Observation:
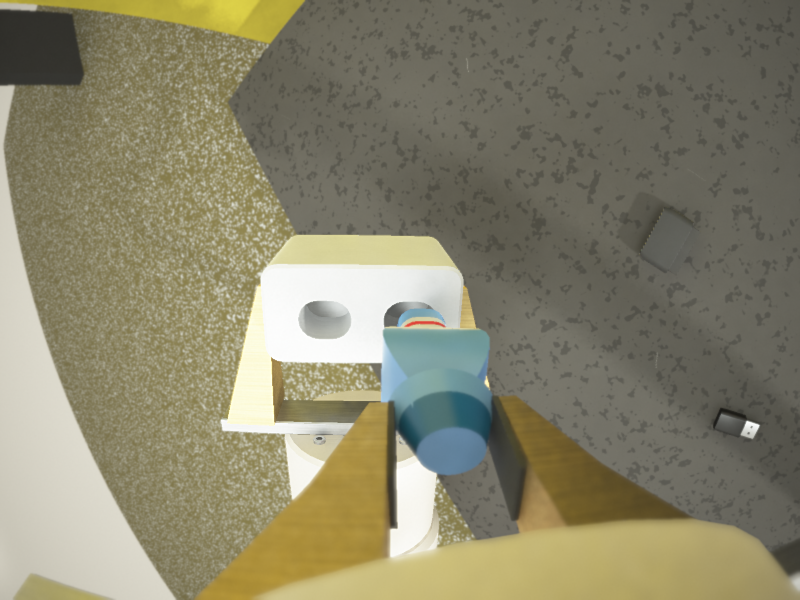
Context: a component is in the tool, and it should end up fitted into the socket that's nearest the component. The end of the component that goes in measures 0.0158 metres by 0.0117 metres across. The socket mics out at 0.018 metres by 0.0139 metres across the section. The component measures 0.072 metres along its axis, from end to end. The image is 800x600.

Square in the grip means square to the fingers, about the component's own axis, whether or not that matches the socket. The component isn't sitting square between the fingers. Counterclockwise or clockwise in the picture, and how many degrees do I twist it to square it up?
Counterclockwise, 4°

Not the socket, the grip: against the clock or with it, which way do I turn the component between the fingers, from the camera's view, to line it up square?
against

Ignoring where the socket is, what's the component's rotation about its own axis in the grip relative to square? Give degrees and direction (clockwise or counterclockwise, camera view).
4° clockwise

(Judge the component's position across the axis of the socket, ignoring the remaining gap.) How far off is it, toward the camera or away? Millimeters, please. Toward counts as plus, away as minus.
-1.7 mm

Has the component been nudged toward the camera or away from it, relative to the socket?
Away from it

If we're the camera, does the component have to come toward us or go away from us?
toward us

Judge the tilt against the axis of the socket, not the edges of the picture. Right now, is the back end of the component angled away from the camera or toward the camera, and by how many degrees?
Toward the camera, 4 degrees

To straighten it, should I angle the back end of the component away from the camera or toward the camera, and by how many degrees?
Away from the camera, 4 degrees

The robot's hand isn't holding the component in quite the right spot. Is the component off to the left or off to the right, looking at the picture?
It's off to the right.

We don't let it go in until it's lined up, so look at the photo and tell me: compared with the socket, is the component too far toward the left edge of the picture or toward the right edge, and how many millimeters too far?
Toward the right edge, 3.2 mm
